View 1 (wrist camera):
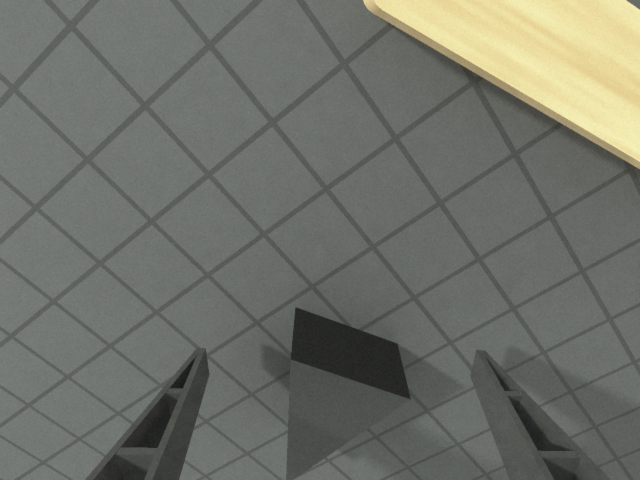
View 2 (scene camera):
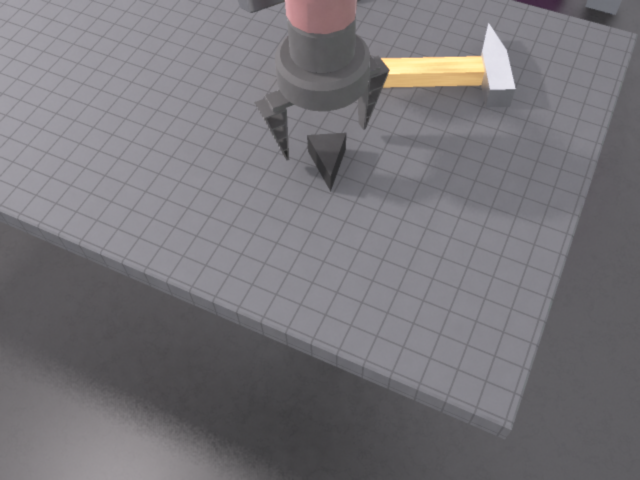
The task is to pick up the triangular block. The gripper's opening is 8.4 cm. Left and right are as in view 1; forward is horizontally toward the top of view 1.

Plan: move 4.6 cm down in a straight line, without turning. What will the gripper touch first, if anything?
The table
